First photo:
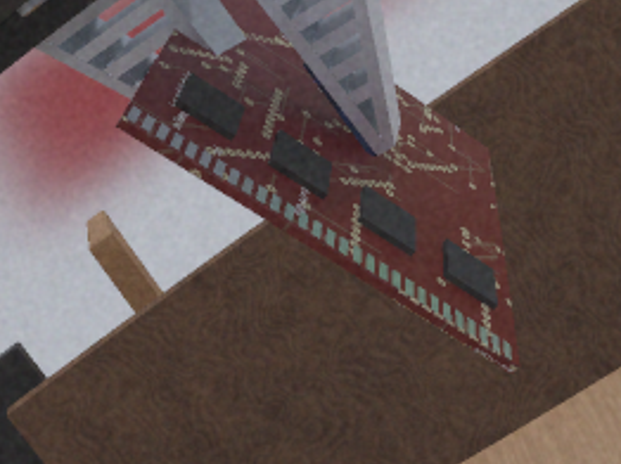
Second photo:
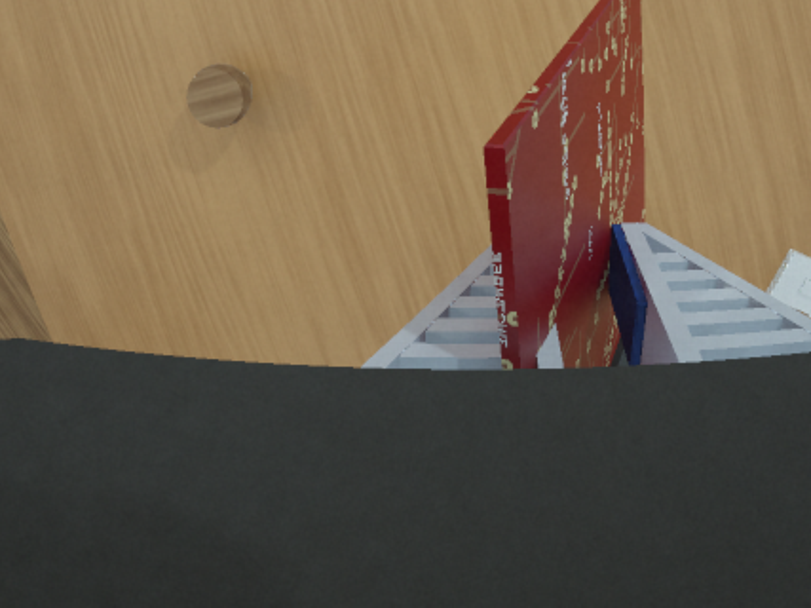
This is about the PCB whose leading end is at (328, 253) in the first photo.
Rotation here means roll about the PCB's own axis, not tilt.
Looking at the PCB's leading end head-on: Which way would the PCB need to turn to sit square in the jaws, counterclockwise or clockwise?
clockwise

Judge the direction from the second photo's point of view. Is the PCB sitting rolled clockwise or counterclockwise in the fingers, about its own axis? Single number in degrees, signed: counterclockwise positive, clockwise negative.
-20
